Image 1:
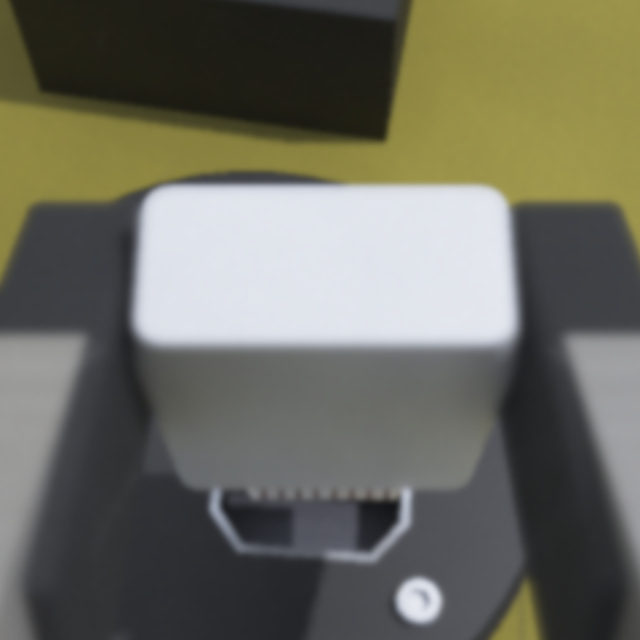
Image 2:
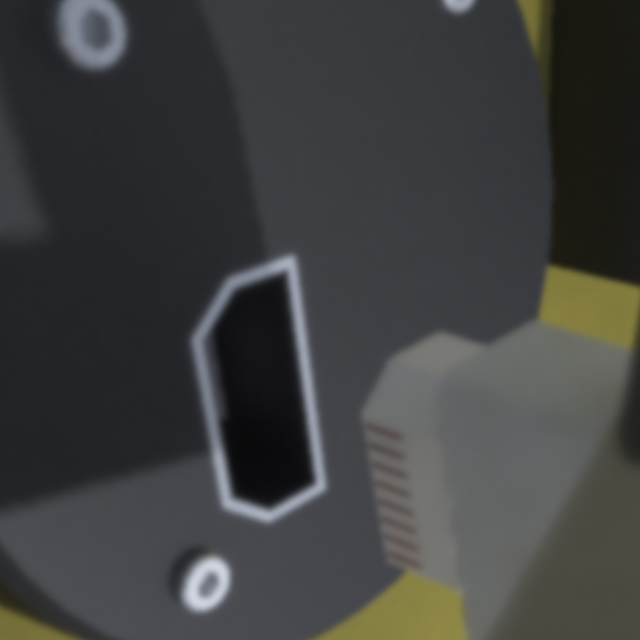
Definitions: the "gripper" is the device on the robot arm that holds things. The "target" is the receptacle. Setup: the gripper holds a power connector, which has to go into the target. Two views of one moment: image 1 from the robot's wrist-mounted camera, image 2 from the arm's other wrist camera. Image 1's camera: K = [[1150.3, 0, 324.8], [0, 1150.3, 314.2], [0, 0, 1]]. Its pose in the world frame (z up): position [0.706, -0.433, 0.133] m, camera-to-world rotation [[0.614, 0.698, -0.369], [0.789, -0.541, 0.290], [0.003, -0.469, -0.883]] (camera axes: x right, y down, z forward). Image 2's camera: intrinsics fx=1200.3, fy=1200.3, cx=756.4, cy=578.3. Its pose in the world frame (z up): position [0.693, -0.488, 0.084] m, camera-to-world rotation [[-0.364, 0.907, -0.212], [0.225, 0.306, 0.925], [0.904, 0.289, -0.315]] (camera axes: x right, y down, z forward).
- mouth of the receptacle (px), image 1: (310, 506)
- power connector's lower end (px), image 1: (325, 454)
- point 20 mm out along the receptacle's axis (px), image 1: (308, 438)
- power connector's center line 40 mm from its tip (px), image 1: (325, 277)
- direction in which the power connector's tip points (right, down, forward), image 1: [0.00, 0.41, 0.91]
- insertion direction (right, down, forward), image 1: [0.00, 0.47, 0.88]
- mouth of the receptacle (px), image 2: (261, 401)
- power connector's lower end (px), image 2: (413, 463)
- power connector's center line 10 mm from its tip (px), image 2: (512, 501)
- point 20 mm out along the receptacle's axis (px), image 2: (460, 463)
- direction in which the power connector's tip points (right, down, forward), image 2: [-0.87, -0.32, 0.37]
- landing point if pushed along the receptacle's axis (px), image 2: (267, 417)
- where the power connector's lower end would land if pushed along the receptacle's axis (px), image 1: (324, 504)
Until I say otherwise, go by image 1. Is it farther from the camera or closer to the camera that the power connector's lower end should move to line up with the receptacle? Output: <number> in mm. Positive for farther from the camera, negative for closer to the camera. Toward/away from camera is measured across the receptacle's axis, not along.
-0.2
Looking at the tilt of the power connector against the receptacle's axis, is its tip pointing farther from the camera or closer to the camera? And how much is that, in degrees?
farther, 4°
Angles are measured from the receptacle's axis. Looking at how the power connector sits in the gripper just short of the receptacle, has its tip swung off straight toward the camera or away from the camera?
Its tip has swung 4° away from the camera.
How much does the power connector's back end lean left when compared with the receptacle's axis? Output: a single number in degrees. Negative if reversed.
0
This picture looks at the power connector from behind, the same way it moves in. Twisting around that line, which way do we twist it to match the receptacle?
Clockwise.
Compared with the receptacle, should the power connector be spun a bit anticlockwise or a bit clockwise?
clockwise
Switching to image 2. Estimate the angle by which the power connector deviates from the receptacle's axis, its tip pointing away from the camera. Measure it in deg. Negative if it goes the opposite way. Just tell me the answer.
3
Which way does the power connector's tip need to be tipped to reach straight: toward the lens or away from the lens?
Toward the lens, by 3°.
